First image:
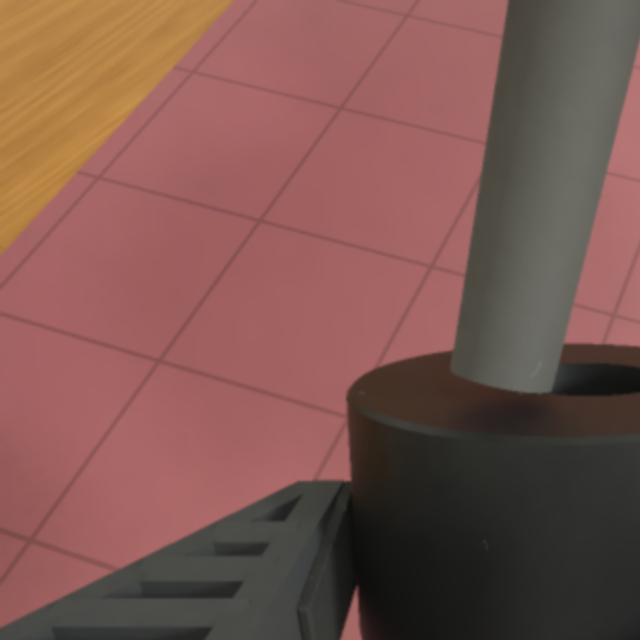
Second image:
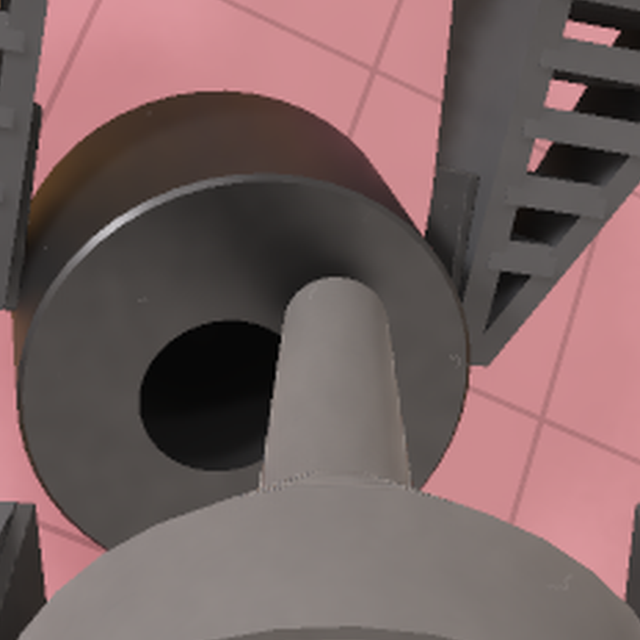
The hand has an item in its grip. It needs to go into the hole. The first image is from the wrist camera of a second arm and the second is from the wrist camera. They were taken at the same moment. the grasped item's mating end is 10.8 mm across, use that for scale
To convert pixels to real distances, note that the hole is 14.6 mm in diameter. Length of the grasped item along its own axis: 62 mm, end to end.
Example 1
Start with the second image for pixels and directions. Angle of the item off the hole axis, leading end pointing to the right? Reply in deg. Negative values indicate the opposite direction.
12
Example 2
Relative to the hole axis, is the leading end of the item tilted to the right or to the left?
Right
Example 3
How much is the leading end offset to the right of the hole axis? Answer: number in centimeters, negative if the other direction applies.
1.10
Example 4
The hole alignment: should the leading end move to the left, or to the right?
Left
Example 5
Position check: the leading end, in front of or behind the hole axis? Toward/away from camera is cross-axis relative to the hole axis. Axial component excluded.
In front
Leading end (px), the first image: [501, 379]
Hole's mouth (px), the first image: [587, 378]
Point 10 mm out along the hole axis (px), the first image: [588, 270]
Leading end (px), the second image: [335, 324]
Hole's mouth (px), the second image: [224, 397]
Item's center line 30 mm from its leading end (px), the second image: [335, 532]
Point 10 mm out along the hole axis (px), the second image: [243, 457]
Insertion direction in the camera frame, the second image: [-0.22, -0.45, 0.87]
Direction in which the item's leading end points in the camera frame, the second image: [0.00, -0.47, 0.88]
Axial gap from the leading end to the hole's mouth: 0.18 cm
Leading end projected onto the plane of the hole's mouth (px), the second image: [331, 315]
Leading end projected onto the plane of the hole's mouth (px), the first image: [501, 400]
